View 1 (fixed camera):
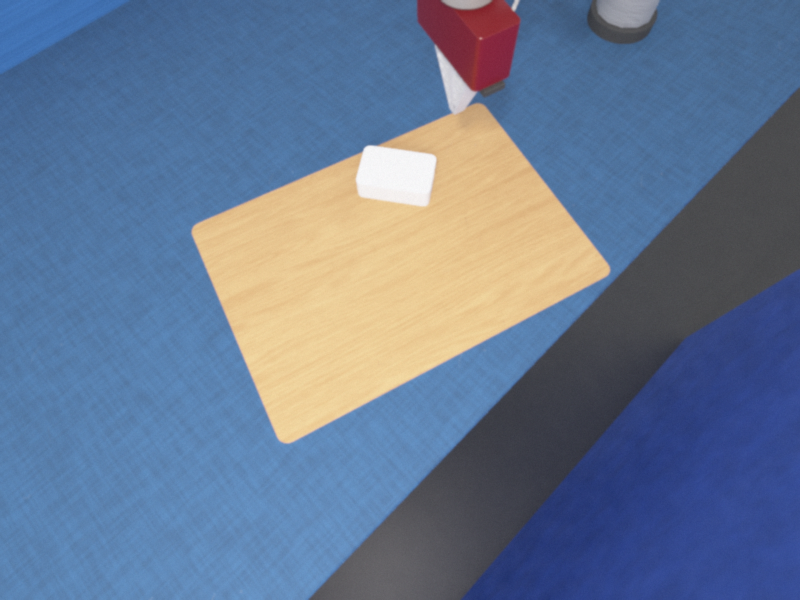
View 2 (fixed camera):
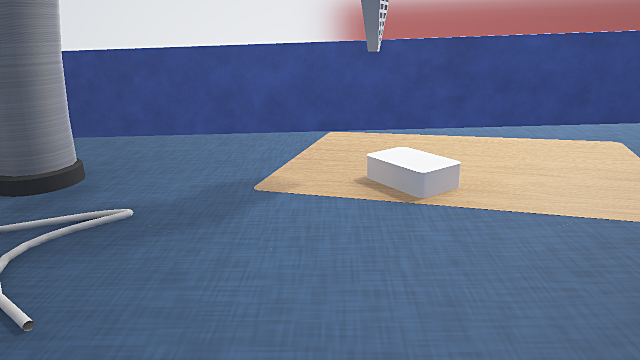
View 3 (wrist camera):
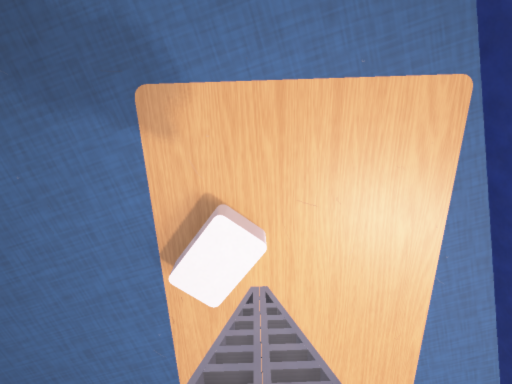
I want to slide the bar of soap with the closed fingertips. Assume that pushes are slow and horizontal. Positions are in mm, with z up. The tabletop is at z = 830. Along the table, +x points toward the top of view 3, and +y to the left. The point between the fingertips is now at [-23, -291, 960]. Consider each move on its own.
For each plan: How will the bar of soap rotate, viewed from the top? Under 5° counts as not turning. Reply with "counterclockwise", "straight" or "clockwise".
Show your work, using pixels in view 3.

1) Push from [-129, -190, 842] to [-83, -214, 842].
Center of mass: [218, 256]
Path: [156, 306] to [176, 266]
Looking along the push, its line passes 32 mm left of the center of mass.
Pushing on the left turns it clockwise.
Answer: clockwise

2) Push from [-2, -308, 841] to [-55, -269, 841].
Center of mass: [218, 256]
Path: [274, 186] to [232, 239]
The line of the push goes through the center of mass.
That leaves almost no lever to turn it.
Answer: straight

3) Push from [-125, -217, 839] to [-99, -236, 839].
Center of mass: [218, 256]
Path: [184, 300] to [201, 278]
The line of the push goes through the center of mass.
That leaves almost no lever to turn it.
Answer: straight
